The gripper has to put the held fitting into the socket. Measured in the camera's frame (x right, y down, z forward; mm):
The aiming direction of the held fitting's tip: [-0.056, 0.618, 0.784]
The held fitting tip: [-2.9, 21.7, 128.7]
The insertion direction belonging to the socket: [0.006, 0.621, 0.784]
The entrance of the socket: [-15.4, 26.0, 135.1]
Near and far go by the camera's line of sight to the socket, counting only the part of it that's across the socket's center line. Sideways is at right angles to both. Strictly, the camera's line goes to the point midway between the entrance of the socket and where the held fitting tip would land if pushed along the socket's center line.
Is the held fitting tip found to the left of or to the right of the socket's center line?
right

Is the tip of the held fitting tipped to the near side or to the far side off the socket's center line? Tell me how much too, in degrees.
far side, 1°

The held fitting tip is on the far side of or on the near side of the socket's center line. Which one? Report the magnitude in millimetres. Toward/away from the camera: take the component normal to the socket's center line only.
near side, 2.5 mm

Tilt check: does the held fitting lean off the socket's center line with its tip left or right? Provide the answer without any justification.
left
